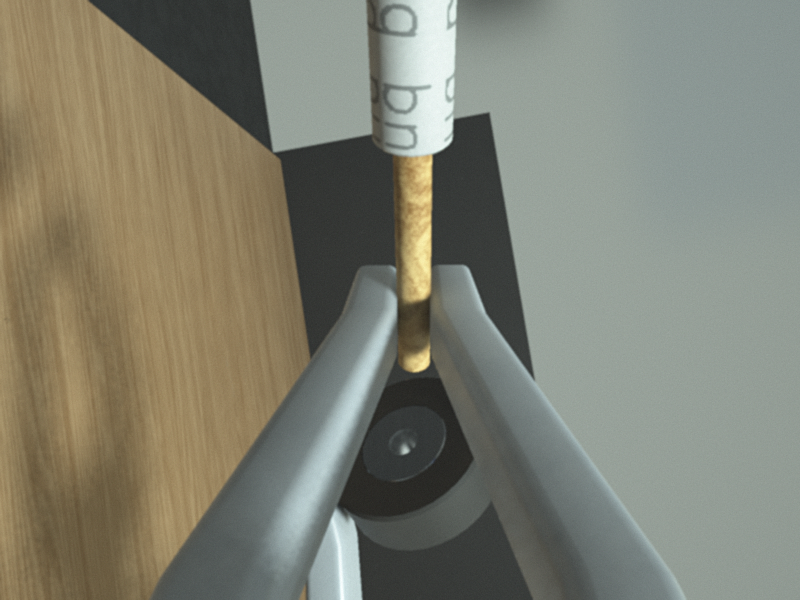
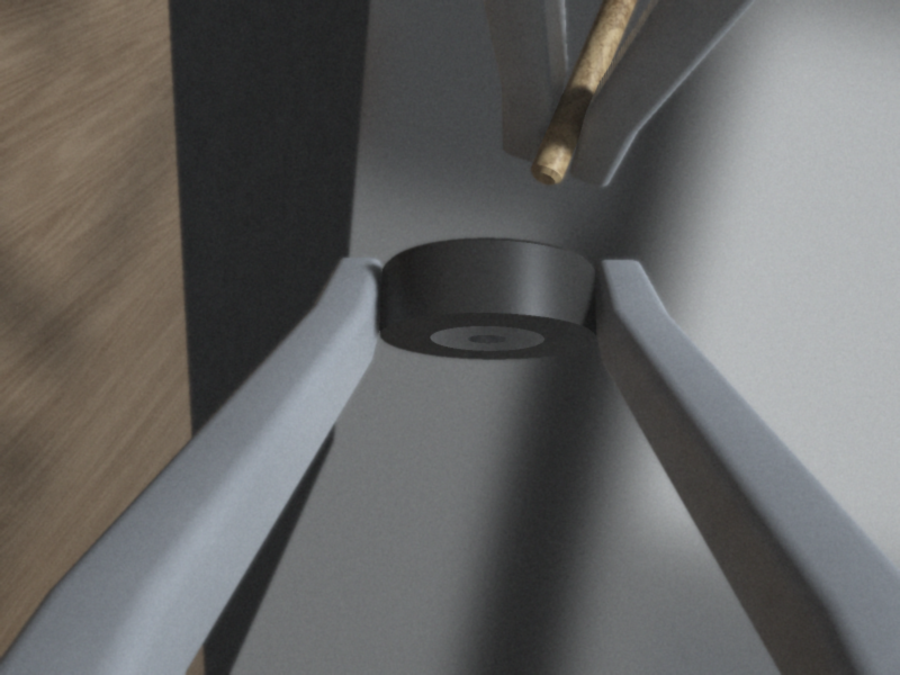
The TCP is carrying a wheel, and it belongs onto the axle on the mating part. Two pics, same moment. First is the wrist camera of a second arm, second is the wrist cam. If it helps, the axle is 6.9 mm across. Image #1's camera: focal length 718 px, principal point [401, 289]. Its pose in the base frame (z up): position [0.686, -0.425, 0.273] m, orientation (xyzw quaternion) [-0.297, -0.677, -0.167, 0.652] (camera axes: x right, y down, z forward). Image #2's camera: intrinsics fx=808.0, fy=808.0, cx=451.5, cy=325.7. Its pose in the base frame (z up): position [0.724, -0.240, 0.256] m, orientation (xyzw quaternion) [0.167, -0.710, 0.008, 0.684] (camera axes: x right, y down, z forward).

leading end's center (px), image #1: [403, 441]
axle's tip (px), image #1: [414, 364]
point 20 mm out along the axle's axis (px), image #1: [414, 423]
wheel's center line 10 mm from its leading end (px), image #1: [418, 464]
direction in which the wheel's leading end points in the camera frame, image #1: [-0.38, -0.71, -0.59]
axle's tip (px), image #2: [544, 178]
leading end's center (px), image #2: [488, 271]
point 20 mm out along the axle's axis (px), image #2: [508, 263]
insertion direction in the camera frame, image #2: [0.39, -0.89, 0.23]
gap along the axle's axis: 24 mm
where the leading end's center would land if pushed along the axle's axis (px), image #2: [532, 169]
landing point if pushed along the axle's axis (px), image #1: [401, 371]
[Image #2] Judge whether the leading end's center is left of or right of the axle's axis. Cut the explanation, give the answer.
left
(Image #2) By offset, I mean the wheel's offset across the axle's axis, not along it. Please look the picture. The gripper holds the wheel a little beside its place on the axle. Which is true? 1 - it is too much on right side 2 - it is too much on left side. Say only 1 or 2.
2
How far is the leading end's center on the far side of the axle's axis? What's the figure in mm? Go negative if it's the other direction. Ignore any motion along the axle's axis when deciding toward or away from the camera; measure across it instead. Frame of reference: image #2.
-2
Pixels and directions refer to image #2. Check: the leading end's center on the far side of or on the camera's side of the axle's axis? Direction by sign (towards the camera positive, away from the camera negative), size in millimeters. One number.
2
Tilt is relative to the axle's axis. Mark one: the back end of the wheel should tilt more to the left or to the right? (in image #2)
left
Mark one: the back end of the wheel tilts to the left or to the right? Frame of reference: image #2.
right
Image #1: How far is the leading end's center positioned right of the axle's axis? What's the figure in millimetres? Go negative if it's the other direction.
-3
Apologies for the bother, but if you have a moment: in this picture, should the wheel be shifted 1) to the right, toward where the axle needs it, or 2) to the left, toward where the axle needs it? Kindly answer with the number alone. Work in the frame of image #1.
1
